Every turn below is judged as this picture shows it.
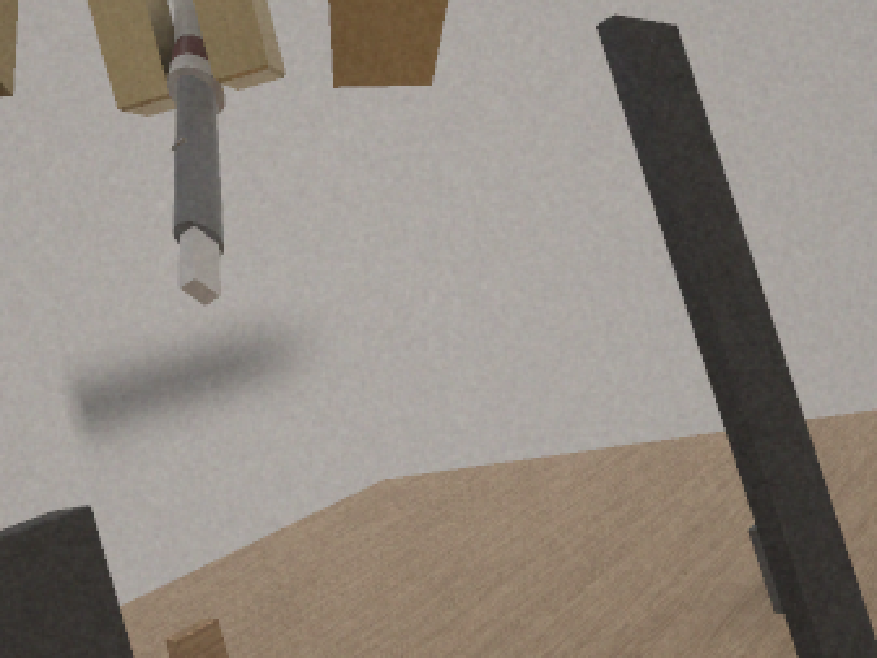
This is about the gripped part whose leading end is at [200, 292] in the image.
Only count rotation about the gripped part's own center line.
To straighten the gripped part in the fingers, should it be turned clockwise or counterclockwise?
clockwise

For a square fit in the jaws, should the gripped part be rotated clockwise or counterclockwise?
clockwise
